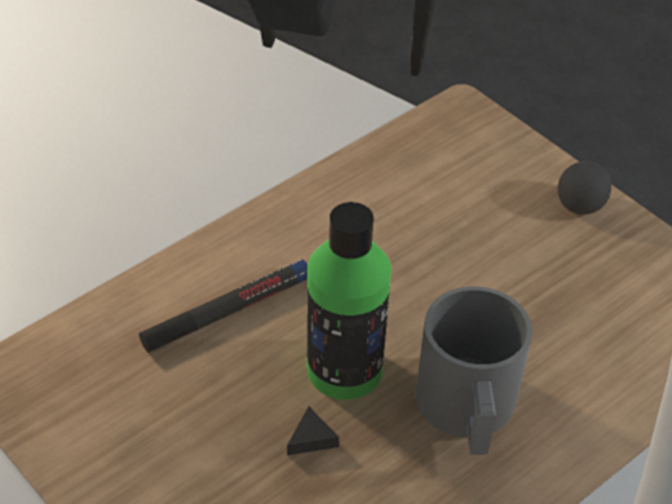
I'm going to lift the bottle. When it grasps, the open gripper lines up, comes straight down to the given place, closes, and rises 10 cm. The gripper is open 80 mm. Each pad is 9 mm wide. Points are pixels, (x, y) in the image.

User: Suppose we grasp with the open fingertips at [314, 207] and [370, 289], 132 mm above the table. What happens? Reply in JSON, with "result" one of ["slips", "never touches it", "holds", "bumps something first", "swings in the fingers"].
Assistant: {"result": "holds"}
